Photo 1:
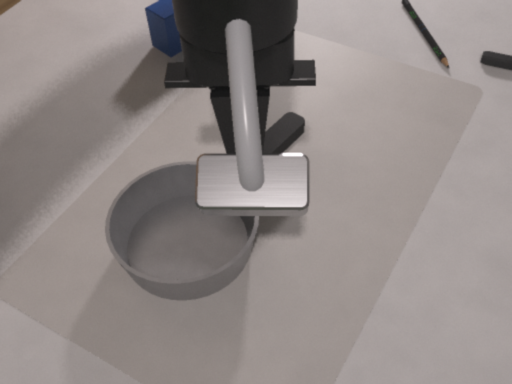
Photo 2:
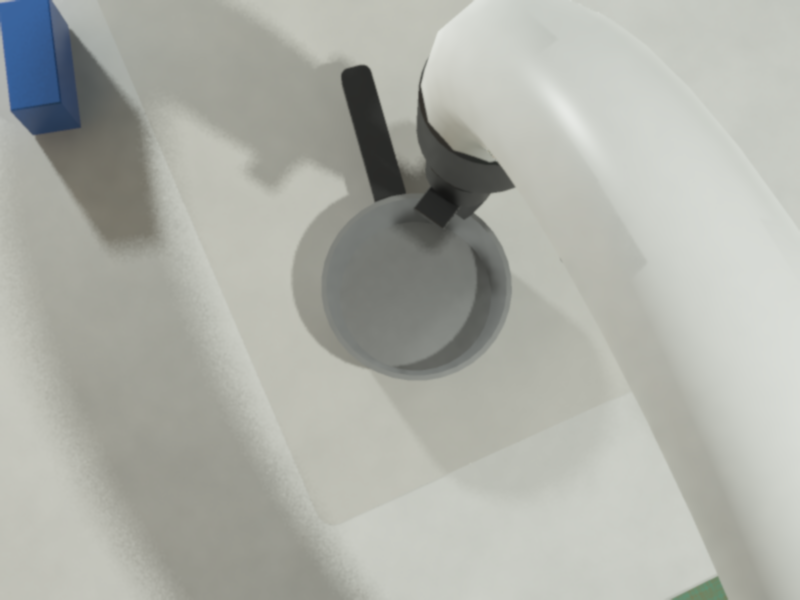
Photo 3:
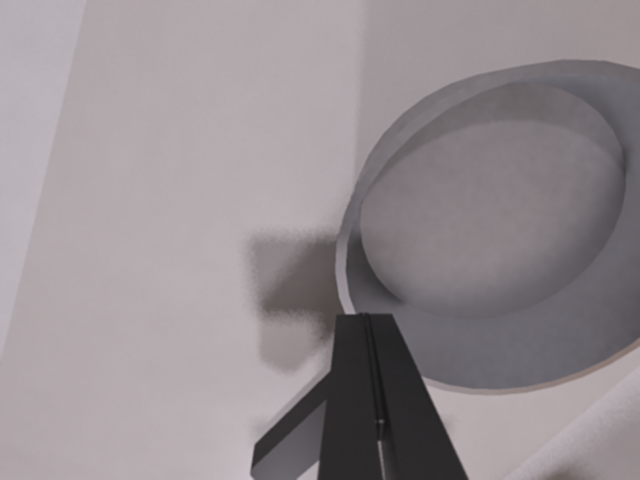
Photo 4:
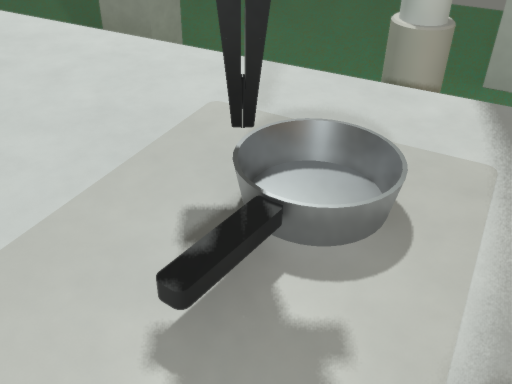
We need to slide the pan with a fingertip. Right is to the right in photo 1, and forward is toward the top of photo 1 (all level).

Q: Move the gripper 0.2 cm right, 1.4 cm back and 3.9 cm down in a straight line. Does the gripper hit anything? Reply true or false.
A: true
